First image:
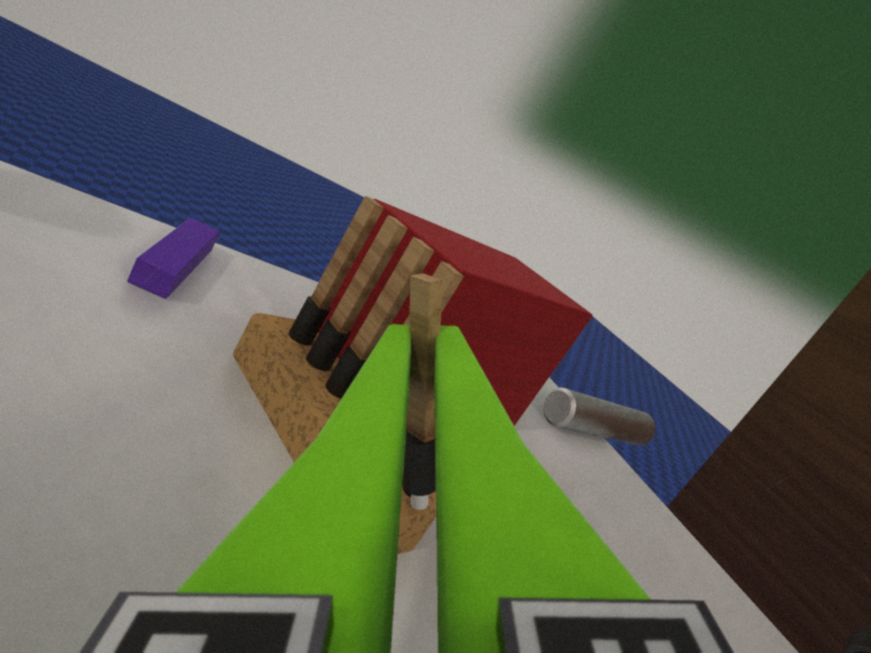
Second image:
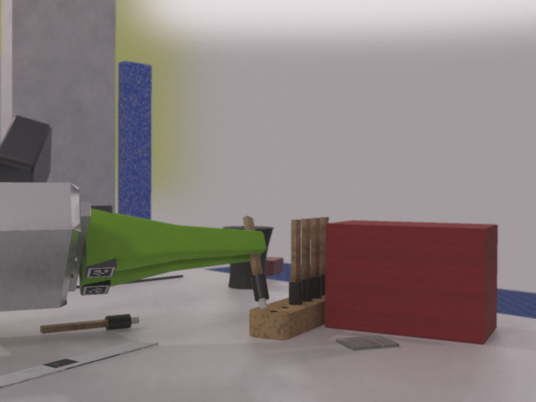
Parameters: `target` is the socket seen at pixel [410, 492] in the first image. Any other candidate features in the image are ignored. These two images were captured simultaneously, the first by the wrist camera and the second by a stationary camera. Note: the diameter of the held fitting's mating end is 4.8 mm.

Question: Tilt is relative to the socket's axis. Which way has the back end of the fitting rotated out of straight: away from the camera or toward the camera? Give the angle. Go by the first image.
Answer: Toward the camera, 10°
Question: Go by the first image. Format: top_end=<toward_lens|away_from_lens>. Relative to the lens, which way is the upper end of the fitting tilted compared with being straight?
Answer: top_end=toward_lens
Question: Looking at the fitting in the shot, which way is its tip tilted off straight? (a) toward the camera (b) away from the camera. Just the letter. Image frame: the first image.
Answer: b
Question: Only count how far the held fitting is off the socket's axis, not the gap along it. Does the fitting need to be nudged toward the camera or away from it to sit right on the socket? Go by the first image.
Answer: Away from it
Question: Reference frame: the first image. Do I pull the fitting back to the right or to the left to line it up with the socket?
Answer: left
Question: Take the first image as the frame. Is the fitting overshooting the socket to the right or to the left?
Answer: right
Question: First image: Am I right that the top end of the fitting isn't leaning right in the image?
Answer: Yes
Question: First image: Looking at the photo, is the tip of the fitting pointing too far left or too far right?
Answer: It's pointing too far right.
